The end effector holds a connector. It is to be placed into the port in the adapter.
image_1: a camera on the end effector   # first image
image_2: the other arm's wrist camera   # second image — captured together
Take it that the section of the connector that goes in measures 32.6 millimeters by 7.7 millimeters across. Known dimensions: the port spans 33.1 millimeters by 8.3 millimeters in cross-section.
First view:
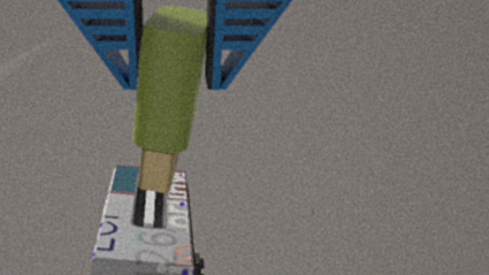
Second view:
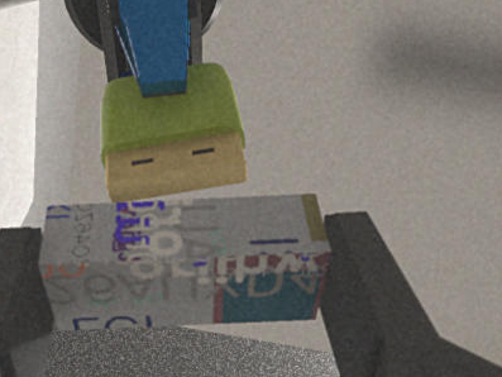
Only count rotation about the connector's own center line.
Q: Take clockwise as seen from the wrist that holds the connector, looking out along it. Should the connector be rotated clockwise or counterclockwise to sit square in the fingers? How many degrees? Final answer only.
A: 6° counterclockwise
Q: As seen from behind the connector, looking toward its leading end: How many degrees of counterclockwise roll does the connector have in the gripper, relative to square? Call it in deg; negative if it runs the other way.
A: -6
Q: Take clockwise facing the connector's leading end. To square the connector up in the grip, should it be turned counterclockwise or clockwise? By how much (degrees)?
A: 6° clockwise
